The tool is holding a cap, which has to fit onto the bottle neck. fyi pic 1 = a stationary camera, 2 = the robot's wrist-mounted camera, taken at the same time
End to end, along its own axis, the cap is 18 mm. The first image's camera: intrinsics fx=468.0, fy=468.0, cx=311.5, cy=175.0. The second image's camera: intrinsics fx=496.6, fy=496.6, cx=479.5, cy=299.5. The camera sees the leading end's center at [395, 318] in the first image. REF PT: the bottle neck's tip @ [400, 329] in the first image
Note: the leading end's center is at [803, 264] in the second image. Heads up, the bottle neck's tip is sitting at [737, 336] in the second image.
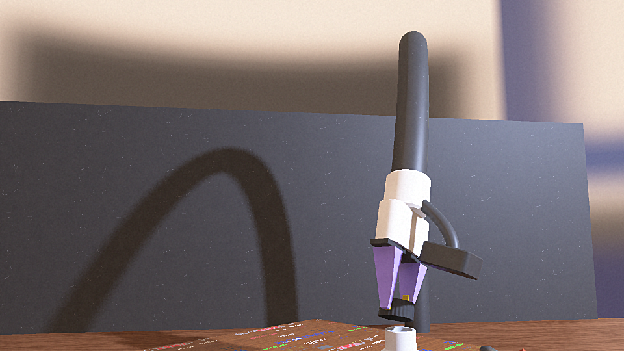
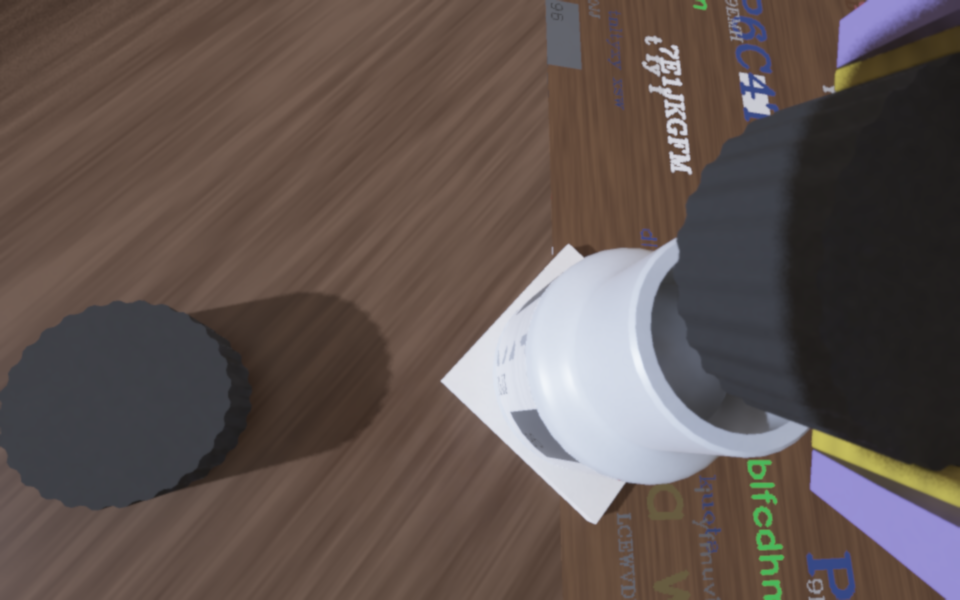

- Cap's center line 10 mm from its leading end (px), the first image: [396, 308]
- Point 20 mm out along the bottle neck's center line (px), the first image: [399, 310]
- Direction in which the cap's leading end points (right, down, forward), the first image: [-0.17, 0.90, -0.41]
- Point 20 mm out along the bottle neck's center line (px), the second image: [869, 303]
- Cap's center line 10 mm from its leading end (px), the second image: [889, 266]
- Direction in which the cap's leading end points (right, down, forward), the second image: [-0.27, -0.09, 0.96]
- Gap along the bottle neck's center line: 12.2 mm
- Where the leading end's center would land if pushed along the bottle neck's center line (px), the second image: [734, 289]
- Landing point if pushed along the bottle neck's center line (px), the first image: [396, 330]
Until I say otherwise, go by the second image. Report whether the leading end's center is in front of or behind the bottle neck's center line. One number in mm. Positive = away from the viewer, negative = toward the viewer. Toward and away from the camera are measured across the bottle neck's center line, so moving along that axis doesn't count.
2.7
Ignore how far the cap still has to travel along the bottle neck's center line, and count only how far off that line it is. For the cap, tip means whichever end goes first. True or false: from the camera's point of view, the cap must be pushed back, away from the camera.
False
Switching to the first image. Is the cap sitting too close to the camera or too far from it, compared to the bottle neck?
Too close
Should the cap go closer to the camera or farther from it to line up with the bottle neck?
Farther
